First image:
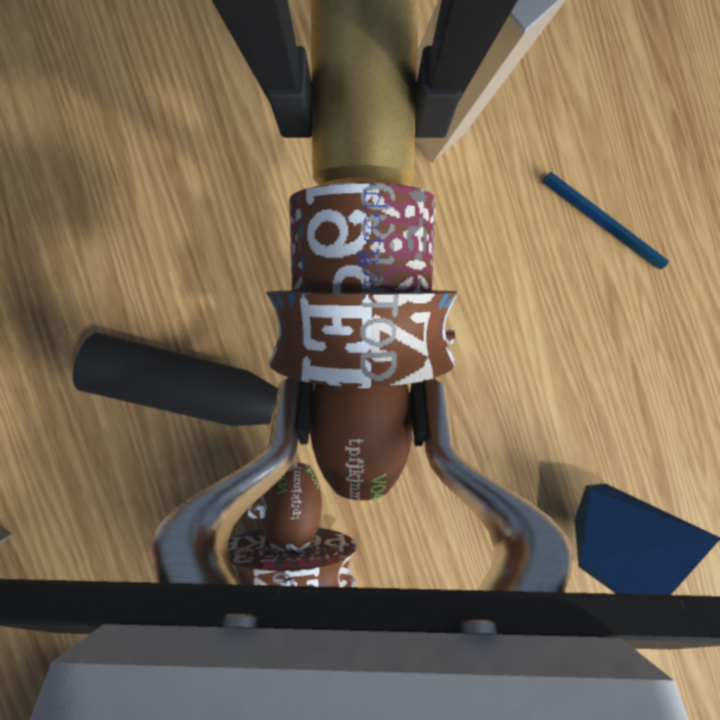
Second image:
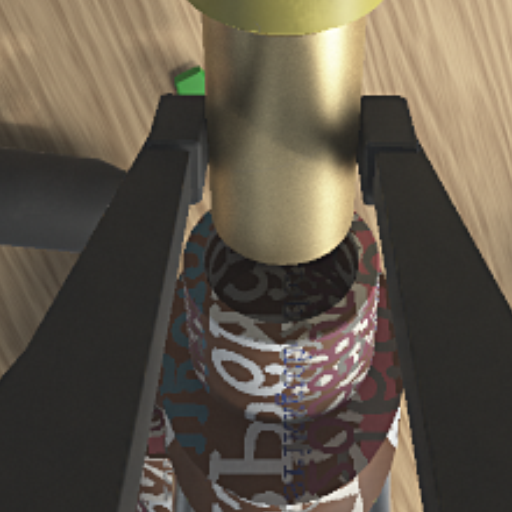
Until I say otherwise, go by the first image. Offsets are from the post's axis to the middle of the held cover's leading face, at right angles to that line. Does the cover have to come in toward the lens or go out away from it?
out

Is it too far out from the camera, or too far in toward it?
Too far in toward the camera, 5.4 mm.
